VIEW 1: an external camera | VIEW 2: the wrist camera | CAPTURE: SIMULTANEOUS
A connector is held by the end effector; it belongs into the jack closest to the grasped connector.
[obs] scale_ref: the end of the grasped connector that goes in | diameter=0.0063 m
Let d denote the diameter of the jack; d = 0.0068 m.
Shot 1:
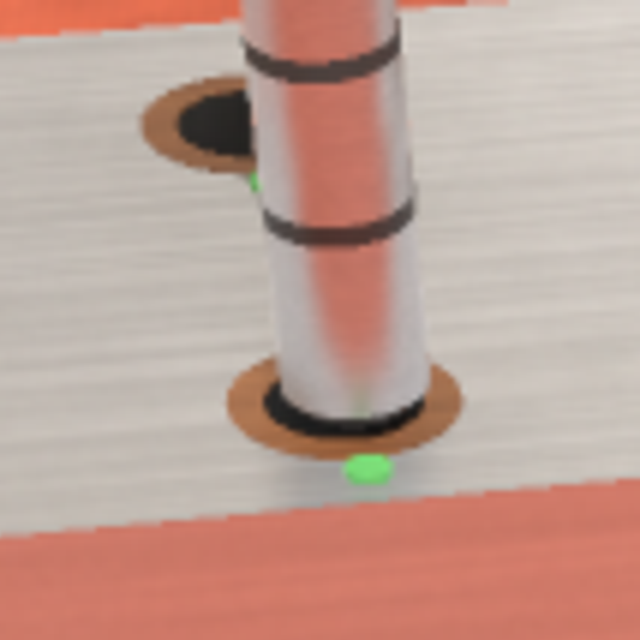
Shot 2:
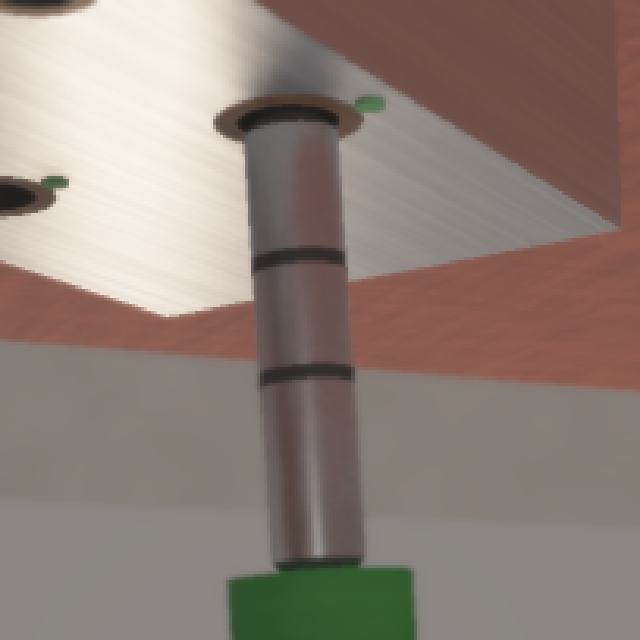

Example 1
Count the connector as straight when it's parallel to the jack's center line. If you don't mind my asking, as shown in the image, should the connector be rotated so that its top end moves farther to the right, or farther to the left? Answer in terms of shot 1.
Its top end should move 2.9° farther to the right.
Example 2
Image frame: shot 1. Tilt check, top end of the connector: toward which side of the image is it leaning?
Left
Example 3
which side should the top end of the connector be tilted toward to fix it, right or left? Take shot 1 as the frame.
right
